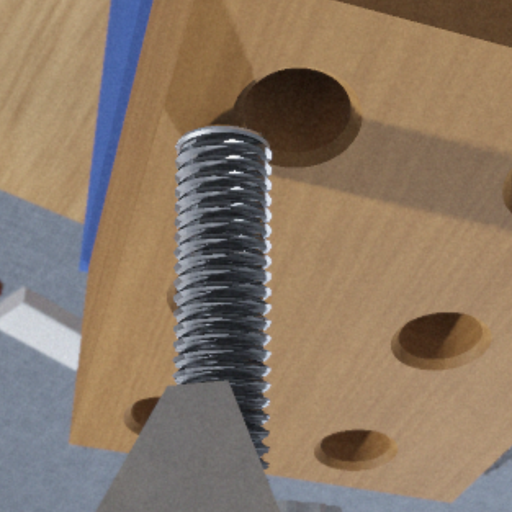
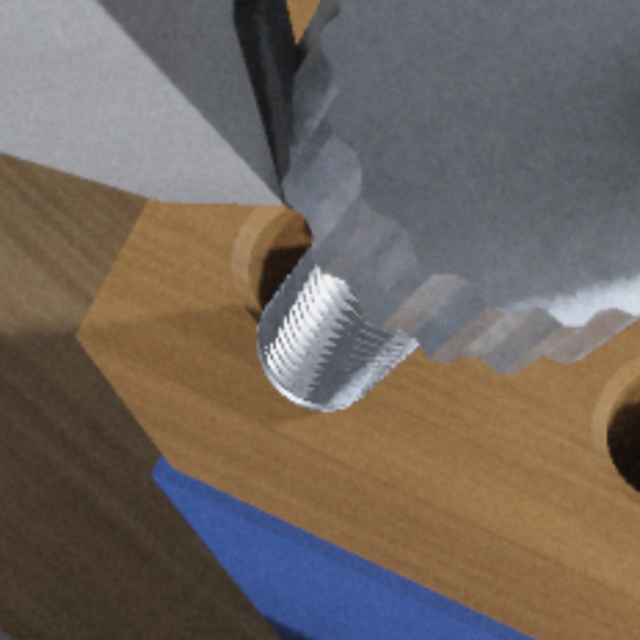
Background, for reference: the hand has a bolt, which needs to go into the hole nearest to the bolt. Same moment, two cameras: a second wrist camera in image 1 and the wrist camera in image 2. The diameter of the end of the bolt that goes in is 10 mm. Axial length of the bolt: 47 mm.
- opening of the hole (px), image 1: (296, 119)
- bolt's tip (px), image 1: (223, 144)
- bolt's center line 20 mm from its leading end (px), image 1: (221, 334)
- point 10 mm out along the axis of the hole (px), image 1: (297, 193)
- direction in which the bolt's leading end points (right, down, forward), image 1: [0.01, -0.99, 0.11]
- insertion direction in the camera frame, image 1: [0.02, -0.88, 0.47]
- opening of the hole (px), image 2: (318, 262)
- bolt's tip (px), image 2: (317, 348)
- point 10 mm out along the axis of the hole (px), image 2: (300, 207)
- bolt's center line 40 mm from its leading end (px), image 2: (501, 148)
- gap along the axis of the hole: 2 mm
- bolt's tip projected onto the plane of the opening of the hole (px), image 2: (320, 357)
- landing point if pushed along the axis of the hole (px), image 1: (223, 131)

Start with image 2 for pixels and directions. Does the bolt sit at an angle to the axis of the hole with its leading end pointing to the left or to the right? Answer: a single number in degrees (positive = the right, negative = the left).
-20

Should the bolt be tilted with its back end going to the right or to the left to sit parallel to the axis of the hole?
left

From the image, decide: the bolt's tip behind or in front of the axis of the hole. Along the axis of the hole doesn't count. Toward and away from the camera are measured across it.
in front

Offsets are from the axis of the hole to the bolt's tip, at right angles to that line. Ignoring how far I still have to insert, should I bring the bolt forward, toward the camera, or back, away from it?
I should bring it back.

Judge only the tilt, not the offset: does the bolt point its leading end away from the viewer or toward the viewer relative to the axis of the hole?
away

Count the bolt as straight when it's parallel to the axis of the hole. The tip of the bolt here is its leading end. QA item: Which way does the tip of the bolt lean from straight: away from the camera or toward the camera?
The tip leans 10° away from the camera.
